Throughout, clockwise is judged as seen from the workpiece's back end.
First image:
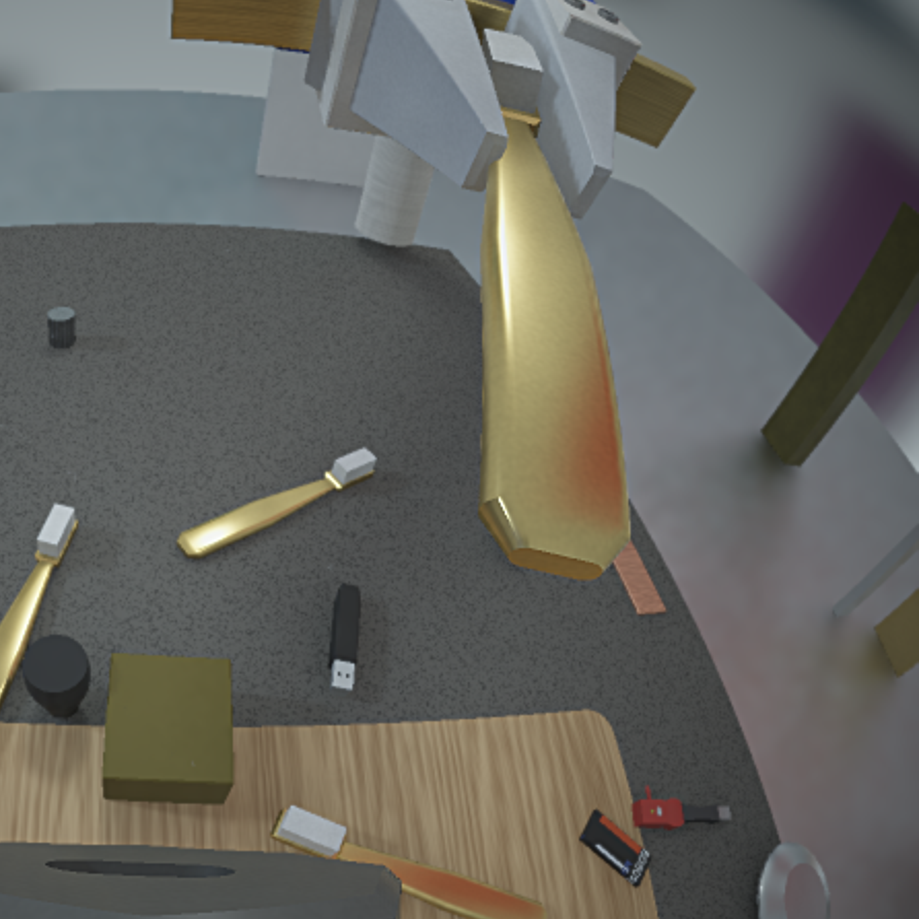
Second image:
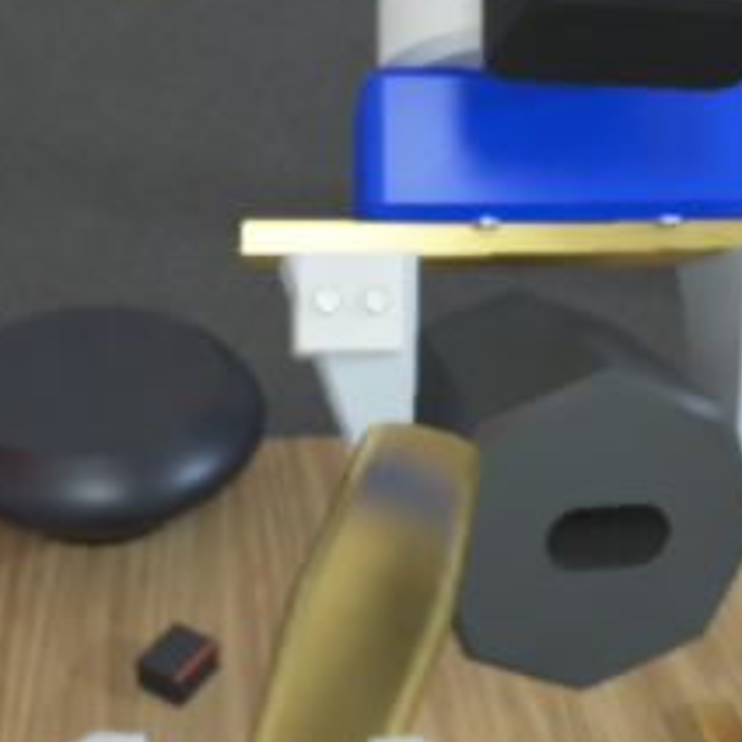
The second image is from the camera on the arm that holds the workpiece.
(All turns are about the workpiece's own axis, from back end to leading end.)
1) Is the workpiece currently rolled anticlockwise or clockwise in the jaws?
Clockwise
